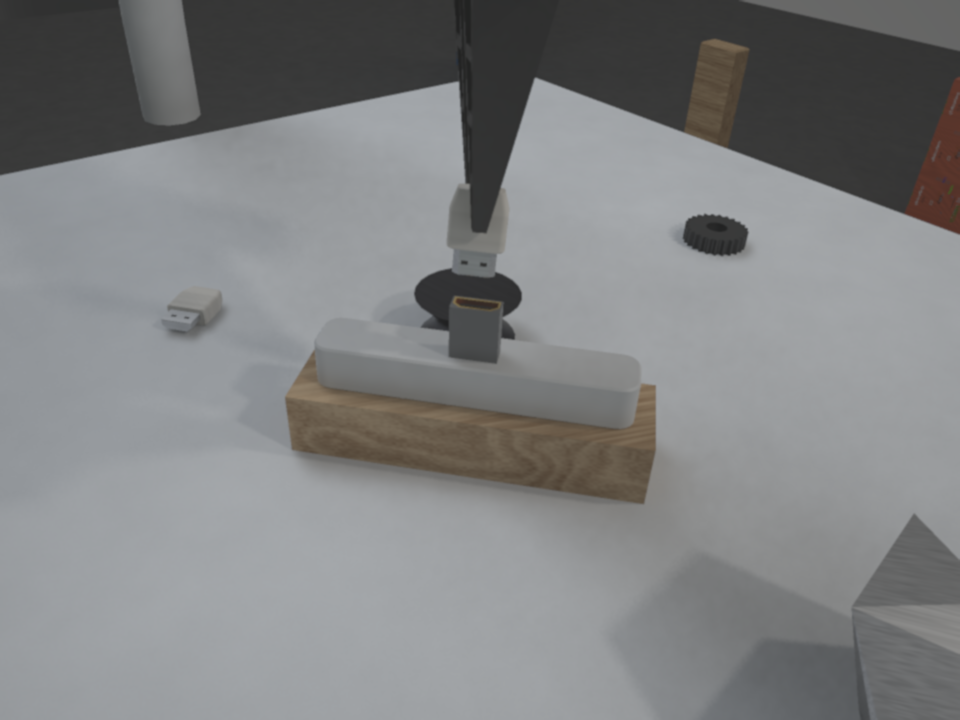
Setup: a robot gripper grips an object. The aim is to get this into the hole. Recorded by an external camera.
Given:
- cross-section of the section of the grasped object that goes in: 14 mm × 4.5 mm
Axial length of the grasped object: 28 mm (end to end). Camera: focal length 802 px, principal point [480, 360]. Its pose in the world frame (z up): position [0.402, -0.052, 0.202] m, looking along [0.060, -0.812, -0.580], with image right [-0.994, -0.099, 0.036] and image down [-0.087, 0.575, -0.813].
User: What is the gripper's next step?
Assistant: Tilt the object's rear end 3° left and 10° toward the camera, pivoting on its tip. Turn it 5° clockwise, as seen from its rear end. Shift the object 1 mm right and 2 mm toward the camera. Then guide it straight in.
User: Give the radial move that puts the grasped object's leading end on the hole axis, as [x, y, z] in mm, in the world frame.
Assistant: [-1.7, 2.3, 0.0]
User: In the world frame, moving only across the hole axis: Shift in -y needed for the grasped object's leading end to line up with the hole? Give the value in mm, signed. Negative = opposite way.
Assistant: -2
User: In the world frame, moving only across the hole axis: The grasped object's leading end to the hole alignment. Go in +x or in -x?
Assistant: -x
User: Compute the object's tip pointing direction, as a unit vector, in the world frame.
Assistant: [0.04, 0.17, -0.98]
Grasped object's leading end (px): [473, 273]
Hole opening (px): [476, 304]
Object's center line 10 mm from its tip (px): [476, 244]
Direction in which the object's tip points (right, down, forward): [-0.10, 0.89, 0.44]
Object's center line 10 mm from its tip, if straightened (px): [474, 246]
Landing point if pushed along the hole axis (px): [472, 300]
